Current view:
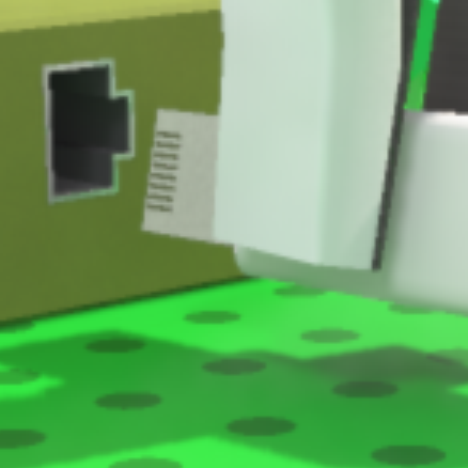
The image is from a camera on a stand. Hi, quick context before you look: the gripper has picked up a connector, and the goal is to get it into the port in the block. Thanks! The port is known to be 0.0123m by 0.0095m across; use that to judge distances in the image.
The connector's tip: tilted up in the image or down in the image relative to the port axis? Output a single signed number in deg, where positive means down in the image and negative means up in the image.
+1

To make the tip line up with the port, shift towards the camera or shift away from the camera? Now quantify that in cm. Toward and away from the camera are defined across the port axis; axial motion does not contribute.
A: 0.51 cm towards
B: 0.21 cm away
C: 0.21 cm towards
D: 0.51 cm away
A

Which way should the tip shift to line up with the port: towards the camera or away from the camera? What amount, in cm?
0.51 cm towards
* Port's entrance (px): x=81, y=130
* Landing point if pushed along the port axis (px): x=117, y=162
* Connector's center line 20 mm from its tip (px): x=324, y=194
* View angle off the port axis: 36°
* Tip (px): x=173, y=172

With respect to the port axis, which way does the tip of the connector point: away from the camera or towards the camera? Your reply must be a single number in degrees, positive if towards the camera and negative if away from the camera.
+5

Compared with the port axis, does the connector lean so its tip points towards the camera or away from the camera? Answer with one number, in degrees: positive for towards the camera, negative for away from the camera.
+5

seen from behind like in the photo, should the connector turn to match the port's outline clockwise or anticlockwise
anticlockwise
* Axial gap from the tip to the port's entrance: 0.91 cm
